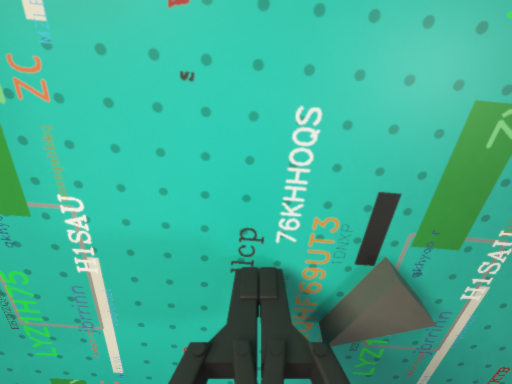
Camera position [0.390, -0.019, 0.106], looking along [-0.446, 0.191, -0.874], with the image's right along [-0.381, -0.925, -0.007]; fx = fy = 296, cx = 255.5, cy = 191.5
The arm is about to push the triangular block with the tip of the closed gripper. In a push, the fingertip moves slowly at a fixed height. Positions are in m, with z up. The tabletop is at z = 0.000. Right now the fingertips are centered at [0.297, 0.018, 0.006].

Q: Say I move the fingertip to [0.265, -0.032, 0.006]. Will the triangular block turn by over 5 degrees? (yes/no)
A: yes
